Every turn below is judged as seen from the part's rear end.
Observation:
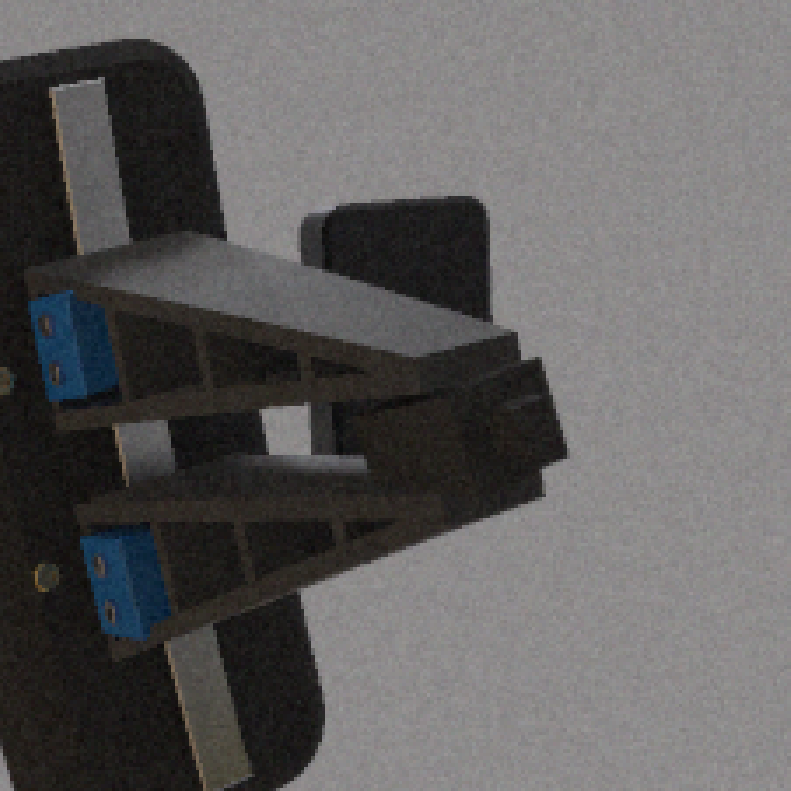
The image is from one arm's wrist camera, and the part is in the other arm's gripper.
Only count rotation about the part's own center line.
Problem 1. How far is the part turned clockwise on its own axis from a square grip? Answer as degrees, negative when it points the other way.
7
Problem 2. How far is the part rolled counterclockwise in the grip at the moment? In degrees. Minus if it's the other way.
-7
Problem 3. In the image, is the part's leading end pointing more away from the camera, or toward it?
toward
